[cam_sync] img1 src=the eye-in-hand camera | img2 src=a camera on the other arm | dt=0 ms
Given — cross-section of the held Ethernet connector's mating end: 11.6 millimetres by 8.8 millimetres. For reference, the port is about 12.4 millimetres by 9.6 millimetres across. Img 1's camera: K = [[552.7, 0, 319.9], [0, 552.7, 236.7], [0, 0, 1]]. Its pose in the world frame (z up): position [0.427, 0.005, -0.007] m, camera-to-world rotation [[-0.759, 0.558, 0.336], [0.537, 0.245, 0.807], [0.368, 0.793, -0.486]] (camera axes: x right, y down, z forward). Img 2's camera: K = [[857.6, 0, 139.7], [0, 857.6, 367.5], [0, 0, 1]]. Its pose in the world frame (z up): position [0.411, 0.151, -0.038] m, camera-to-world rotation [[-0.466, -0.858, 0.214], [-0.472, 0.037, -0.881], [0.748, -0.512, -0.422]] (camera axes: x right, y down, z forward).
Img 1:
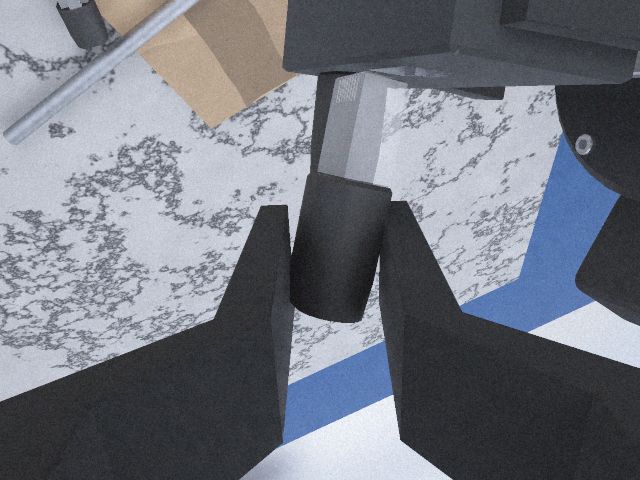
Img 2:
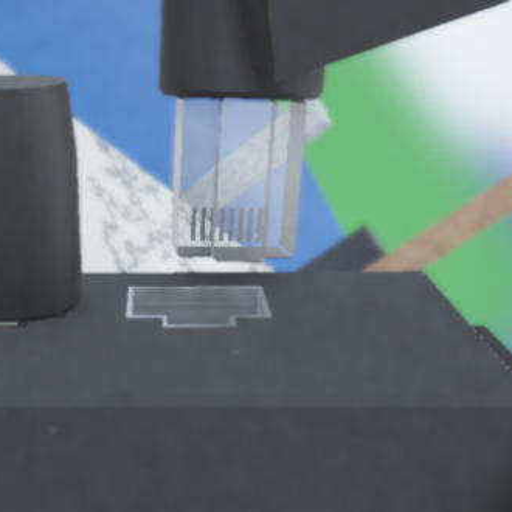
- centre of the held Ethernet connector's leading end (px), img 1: (370, 79)
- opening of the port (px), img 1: (405, 71)
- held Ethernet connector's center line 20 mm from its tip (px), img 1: (343, 212)
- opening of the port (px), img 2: (196, 301)
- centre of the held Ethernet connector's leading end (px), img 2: (230, 252)
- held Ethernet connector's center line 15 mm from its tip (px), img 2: (239, 97)
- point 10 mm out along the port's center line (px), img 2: (199, 197)
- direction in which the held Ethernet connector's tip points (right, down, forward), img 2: [-0.03, 0.95, 0.32]
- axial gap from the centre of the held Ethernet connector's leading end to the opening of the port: 2 mm
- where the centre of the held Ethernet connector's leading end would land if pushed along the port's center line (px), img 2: (229, 274)
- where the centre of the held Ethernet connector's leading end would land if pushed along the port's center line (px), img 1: (372, 62)
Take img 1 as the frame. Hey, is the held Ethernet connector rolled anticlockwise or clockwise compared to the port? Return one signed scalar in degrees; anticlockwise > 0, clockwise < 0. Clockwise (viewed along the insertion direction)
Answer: 4
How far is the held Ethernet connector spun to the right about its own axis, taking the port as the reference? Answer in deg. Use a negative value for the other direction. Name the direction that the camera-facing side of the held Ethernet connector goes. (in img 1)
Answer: -4
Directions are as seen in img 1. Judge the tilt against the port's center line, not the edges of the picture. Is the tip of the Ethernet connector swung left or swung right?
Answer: It's swung right.
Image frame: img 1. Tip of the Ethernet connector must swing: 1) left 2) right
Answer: 1
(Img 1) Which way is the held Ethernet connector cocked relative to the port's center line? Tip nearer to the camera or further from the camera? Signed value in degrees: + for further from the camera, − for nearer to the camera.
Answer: 5
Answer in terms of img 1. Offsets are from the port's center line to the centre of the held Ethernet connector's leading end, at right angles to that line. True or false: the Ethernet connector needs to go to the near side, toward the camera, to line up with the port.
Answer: False
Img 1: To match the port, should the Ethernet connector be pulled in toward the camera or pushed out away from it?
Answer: Pushed out
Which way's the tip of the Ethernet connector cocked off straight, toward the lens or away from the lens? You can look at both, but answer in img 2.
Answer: Toward
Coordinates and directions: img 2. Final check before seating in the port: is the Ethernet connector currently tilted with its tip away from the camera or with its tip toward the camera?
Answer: It is tilted with its tip 7° toward the camera.
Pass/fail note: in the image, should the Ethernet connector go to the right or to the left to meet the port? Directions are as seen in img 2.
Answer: To the left
